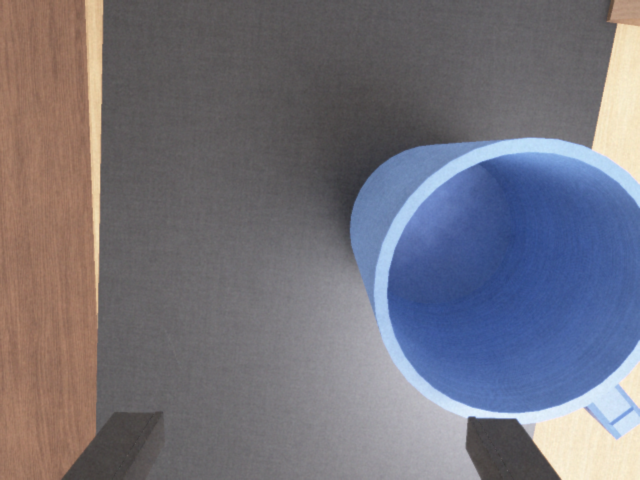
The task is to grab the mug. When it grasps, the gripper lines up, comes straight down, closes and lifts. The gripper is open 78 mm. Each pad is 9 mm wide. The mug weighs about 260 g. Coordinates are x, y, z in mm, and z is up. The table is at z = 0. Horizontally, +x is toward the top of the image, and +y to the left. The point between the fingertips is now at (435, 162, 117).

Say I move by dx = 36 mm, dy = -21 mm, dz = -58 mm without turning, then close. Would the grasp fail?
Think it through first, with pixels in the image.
Open fingertips: (266, 246) and (479, 250)
Their height above the table: 59 mm
Way in: clear.
The fingers overlap it by 45 mm from their tips.
Width at the pads: 3 mm
Once gripped, the pads press on it head-on.
Weight: about 260 g
Center of mass: (468, 258), 43 mm horizontally from the middle of where it's gripped
The pads can hold that.
Answer: No
